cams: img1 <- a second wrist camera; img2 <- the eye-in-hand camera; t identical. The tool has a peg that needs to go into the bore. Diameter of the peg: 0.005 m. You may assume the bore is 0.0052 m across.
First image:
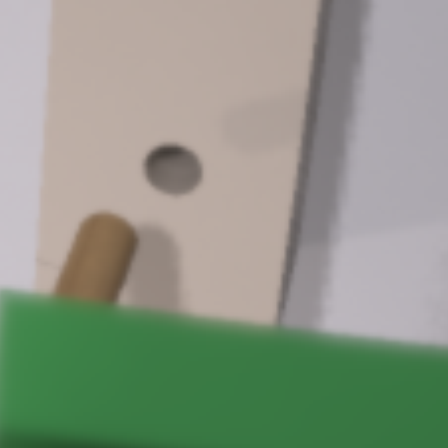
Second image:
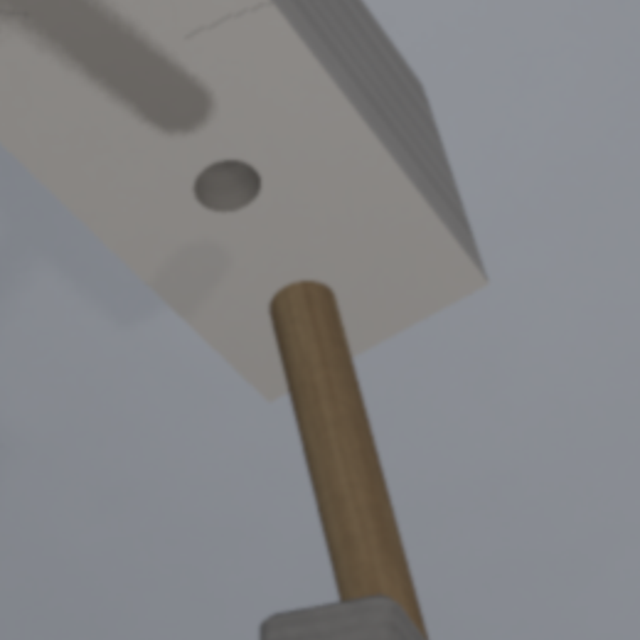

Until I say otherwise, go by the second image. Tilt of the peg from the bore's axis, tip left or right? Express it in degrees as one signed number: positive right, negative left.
0

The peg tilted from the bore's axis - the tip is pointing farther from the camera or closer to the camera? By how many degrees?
0°
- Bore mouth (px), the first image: [173, 170]
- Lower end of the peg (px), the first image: [107, 238]
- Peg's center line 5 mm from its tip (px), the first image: [94, 273]
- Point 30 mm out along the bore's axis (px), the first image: [100, 380]
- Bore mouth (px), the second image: [227, 186]
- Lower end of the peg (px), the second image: [302, 305]
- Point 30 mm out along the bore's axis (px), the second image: [300, 487]
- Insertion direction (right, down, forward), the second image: [-0.24, -0.82, 0.53]
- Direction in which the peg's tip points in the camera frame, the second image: [-0.24, -0.82, 0.53]
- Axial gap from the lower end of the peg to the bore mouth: 14 mm
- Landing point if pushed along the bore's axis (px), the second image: [269, 177]
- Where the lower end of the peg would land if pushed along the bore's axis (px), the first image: [140, 151]

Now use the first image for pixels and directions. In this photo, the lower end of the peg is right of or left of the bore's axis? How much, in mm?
3 mm left

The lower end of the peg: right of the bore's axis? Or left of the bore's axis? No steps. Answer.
Left
